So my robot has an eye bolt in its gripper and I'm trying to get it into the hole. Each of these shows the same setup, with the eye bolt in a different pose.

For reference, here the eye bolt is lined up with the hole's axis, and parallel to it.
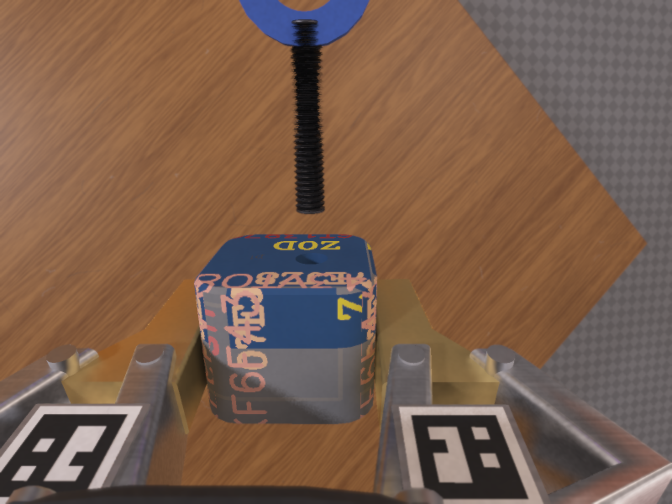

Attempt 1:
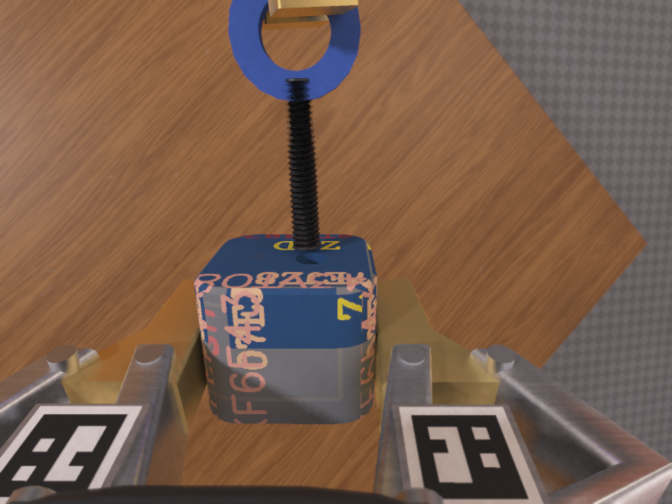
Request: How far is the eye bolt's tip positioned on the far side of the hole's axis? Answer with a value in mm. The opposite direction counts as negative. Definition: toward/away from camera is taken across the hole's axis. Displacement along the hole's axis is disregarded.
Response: 4.0
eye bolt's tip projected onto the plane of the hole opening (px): (307, 252)
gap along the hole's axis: 1.2 mm

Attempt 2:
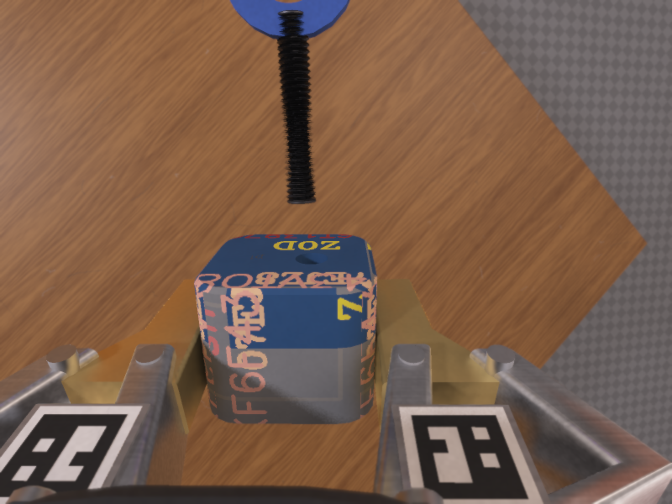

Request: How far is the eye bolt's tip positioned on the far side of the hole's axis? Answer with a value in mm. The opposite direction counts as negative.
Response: -0.1
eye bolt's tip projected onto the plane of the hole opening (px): (303, 258)
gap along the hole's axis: 11.9 mm
